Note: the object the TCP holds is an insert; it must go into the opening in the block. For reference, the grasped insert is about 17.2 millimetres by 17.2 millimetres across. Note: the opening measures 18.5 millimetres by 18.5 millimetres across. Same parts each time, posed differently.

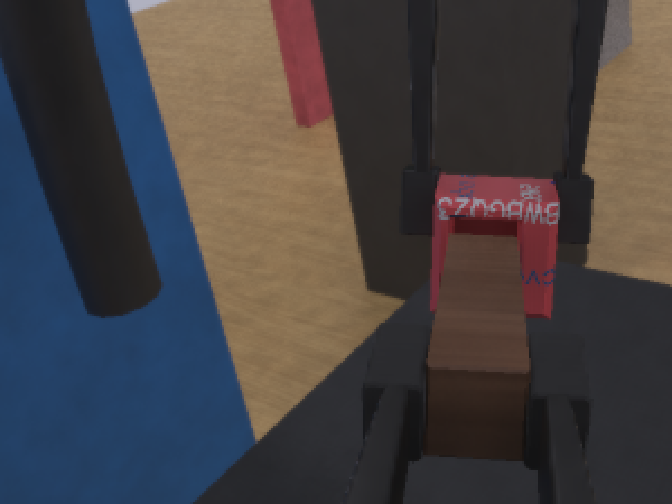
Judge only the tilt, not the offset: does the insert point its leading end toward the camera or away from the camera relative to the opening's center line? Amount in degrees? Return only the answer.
1° away

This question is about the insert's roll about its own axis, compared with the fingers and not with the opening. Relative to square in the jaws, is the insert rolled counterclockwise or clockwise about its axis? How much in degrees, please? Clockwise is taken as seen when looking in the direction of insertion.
0°

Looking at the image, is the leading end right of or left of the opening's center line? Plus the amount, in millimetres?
0.5 mm left
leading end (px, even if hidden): (481, 266)
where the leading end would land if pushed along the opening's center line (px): (482, 255)

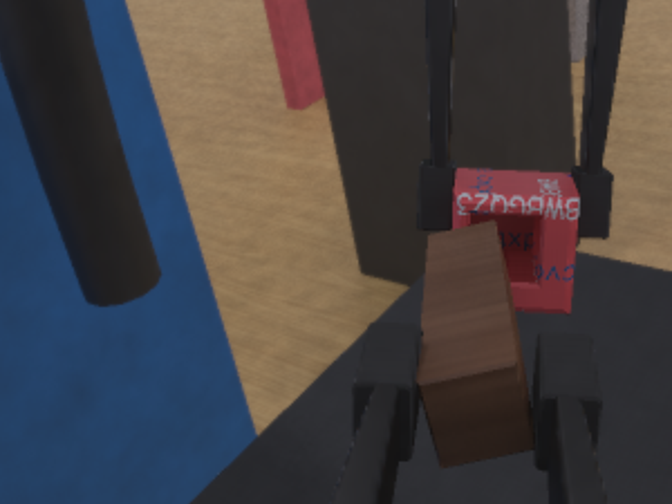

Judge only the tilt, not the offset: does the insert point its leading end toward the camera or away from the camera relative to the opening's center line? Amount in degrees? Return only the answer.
0°

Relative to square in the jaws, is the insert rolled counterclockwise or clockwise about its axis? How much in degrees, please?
16° counterclockwise

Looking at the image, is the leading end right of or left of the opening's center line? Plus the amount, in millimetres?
8.9 mm left
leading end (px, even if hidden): (469, 258)
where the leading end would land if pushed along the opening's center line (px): (470, 247)

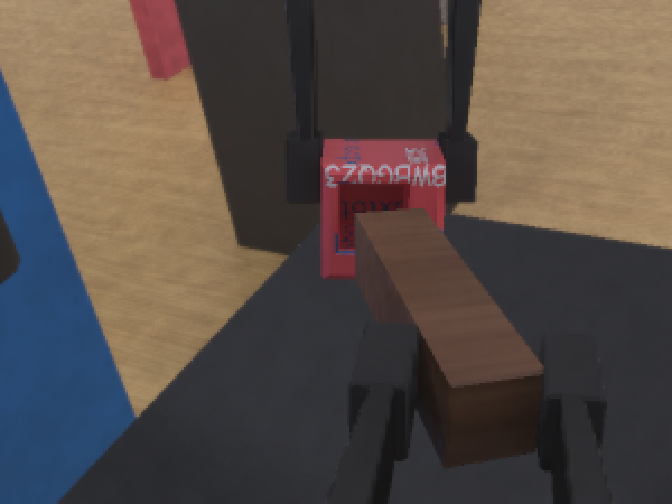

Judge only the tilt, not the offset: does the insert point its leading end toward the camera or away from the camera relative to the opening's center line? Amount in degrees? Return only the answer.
4° toward

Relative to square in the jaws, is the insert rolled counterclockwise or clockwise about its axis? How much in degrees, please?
1° clockwise

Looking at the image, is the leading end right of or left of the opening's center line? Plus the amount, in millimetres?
3.2 mm right
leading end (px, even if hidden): (388, 241)
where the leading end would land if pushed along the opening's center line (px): (386, 220)

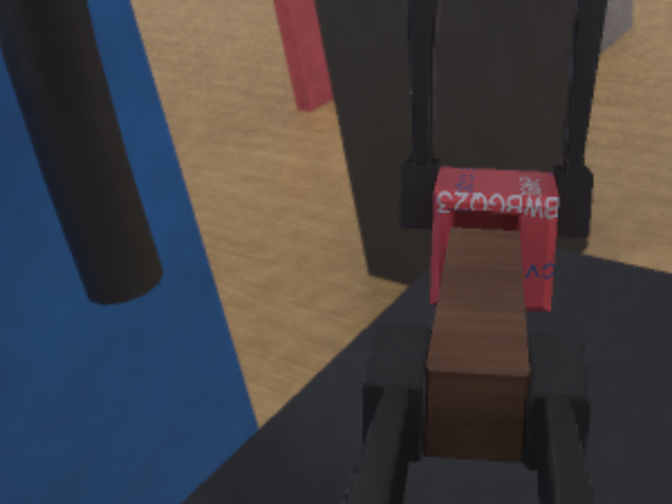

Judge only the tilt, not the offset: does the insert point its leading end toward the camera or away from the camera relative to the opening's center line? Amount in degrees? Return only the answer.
0°

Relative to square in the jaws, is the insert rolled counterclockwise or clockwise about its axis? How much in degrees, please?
0°

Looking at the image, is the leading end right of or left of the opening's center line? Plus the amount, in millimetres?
0.0 mm
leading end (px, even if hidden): (483, 260)
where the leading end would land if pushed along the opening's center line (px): (484, 247)
